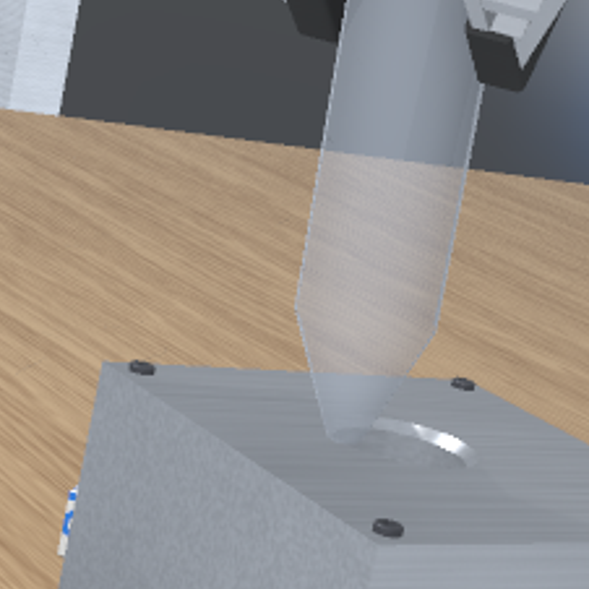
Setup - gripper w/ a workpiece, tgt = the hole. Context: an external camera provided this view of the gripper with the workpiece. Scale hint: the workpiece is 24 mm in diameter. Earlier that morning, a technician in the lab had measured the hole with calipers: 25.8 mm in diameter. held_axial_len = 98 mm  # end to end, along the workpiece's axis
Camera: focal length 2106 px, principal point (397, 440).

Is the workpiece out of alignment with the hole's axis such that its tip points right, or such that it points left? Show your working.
Tip at (344, 437)
50 mm back along its center line: (395, 152)
If it were straight, that would be at (409, 150)
The difference has a component of 12.6 px left
At about 6.14 px/mm, that's 12.6 / 6.14 = 2.1 mm
Its top leans asin(2.1 / 50) = 2° that way, so its tip points right
Final answer: right
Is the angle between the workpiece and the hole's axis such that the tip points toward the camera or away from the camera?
away
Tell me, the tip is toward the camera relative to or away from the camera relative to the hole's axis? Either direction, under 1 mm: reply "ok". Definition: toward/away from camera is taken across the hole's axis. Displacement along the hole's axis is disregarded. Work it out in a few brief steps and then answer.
Tip at (344, 437), hole at (401, 440)
Gap along the axis ≈ 7.1 mm
Pushed straight in, it lands at (335, 476)
Its miss has a component of 49.7 px toward the camera
Scale that way ≈ 1.48 px/mm
Offset = 49.7 / 1.48 = 33.6 mm
Final answer: toward
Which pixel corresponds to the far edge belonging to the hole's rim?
(404, 424)
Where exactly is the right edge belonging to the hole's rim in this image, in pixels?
(468, 456)
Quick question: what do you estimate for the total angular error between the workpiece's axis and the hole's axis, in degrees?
6°
